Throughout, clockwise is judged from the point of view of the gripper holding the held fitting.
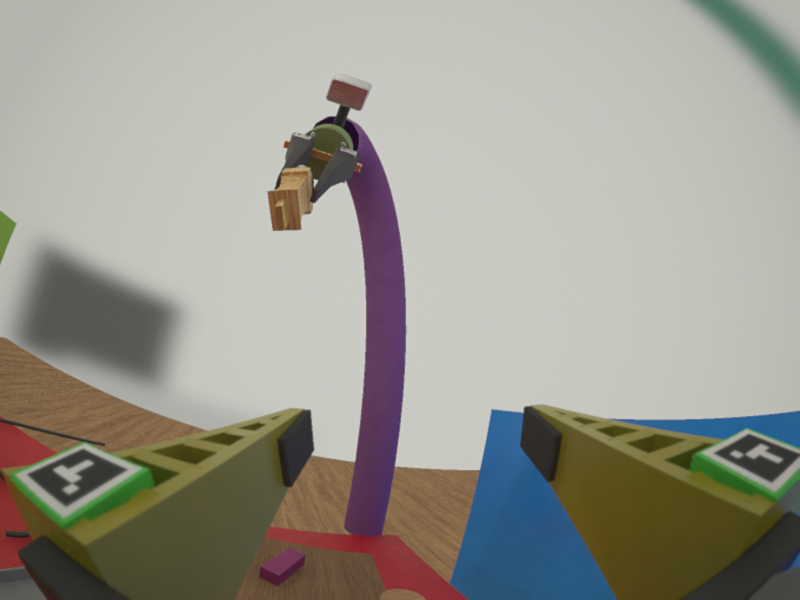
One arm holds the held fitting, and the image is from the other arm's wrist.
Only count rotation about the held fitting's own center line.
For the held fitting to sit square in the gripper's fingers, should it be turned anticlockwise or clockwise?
Anticlockwise
